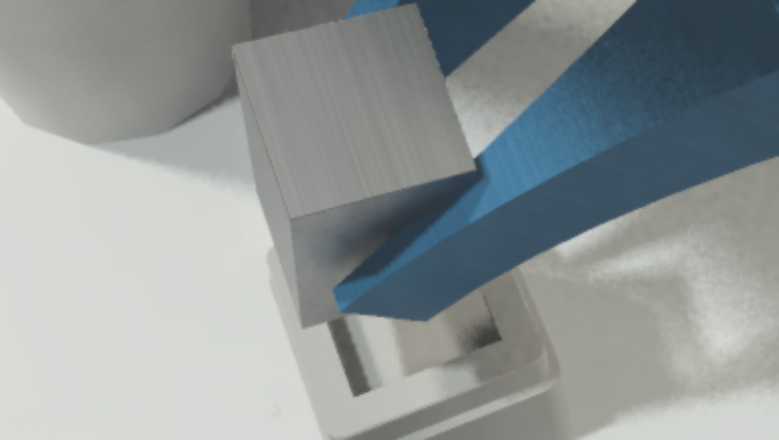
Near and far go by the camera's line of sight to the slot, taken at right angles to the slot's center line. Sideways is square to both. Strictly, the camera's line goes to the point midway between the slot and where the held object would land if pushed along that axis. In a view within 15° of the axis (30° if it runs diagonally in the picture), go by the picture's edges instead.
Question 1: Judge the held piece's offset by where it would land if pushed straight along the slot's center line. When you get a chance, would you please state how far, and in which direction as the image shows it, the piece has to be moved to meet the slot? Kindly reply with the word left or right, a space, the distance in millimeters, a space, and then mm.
right 3 mm

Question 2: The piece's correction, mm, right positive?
3 mm

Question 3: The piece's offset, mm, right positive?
-3 mm

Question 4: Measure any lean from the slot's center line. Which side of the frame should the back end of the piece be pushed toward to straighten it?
Left

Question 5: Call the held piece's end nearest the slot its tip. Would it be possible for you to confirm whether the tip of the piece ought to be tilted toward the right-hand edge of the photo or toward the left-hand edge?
It ought to be tilted toward the right-hand edge.

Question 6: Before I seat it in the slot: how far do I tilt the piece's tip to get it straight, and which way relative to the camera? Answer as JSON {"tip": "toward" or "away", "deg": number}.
{"tip": "toward", "deg": 12}

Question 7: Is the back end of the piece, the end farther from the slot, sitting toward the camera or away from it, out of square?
Toward the camera

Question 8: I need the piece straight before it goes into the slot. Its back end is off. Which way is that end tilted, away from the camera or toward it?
Toward the camera.
